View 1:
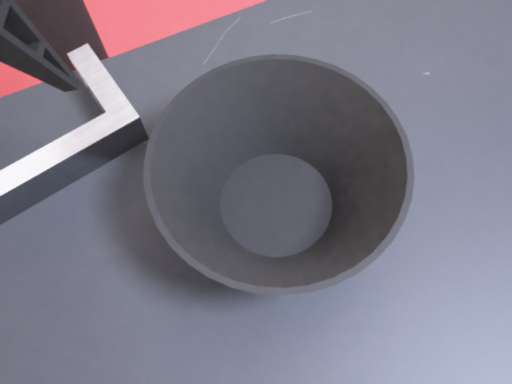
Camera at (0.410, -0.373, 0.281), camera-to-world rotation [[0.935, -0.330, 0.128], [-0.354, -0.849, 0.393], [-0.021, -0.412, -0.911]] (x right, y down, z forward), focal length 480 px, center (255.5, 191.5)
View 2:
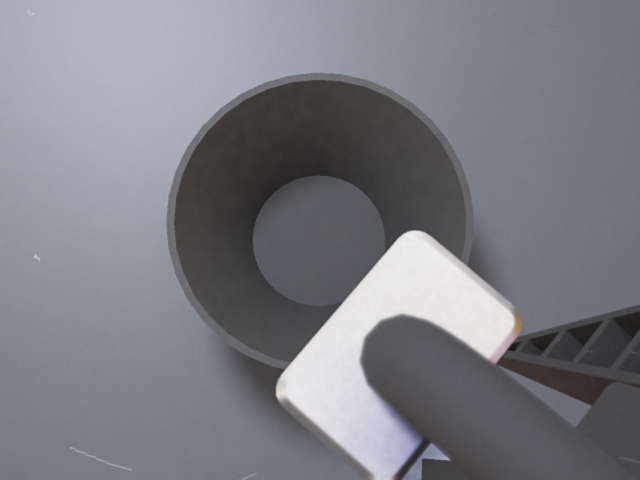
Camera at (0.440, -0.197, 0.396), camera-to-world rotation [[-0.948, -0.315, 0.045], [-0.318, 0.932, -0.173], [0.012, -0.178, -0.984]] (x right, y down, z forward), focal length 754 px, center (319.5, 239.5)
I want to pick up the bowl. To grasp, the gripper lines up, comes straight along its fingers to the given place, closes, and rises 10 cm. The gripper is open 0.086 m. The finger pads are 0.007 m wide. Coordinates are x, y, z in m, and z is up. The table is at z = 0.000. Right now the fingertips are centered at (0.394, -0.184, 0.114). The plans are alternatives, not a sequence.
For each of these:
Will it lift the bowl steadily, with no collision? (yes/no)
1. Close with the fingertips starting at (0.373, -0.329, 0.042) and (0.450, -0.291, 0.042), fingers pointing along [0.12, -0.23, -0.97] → no
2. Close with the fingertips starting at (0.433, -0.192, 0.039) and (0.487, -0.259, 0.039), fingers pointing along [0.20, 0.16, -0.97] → no
